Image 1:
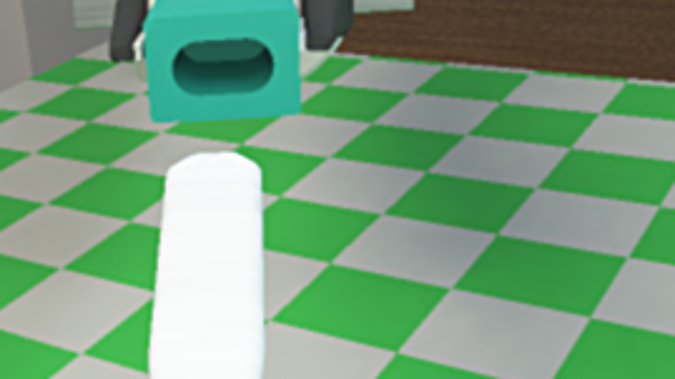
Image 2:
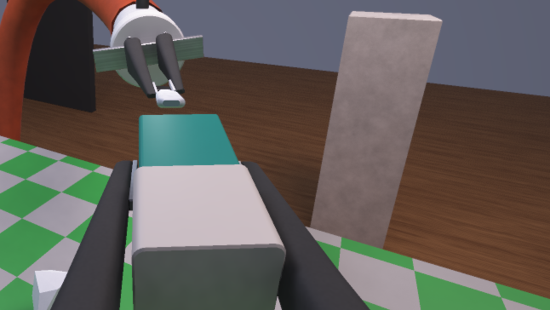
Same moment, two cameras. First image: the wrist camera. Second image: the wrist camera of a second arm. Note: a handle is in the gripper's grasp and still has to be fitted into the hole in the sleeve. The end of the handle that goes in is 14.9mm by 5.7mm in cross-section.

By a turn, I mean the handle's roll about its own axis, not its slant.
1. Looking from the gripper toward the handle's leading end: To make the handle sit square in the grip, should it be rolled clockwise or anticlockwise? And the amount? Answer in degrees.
Clockwise, 9°

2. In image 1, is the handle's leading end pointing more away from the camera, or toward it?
Away

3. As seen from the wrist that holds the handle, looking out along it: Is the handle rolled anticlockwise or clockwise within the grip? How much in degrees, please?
Anticlockwise, 9°

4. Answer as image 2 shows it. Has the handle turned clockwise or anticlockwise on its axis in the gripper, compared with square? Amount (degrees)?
Clockwise, 9°

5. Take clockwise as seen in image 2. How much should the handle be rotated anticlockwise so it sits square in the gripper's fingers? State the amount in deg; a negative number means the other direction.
9
